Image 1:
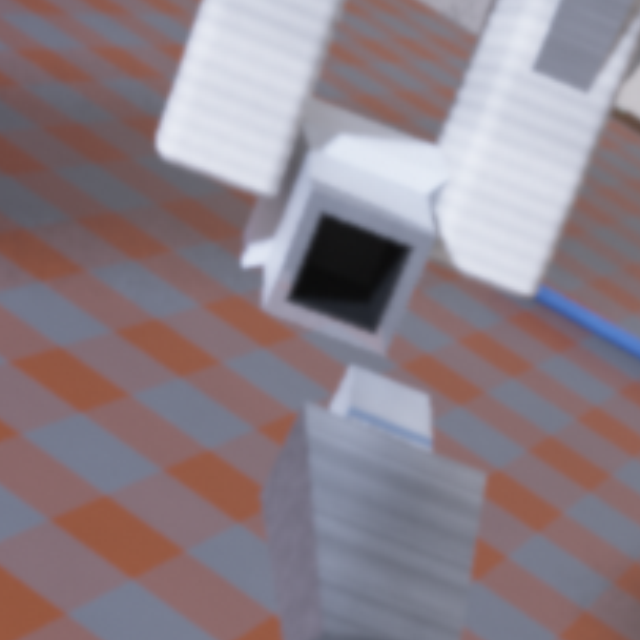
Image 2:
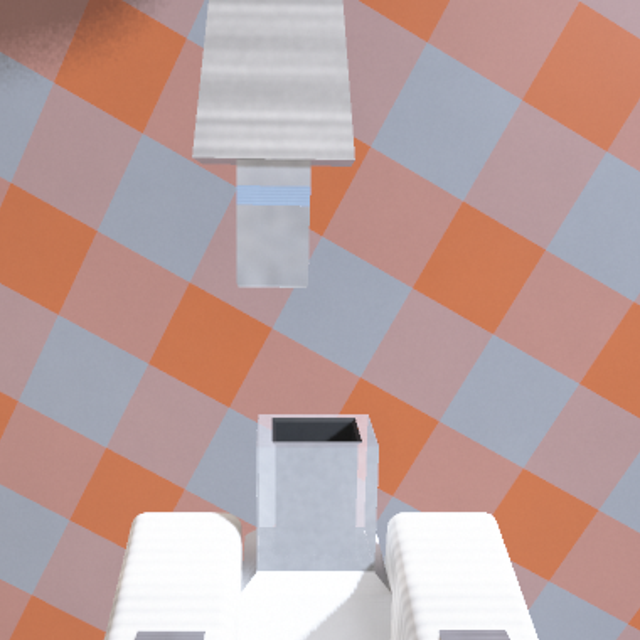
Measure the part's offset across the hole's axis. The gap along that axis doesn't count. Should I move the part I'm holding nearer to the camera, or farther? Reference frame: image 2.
I should move it nearer.
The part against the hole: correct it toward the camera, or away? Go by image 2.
toward the camera
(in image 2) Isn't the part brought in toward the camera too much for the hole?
No
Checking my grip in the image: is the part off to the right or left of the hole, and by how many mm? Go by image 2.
Left, 4 mm
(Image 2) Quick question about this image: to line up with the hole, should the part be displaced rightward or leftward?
It should be displaced rightward.
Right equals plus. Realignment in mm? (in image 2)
4 mm
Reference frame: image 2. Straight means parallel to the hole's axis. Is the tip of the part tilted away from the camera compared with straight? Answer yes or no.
no
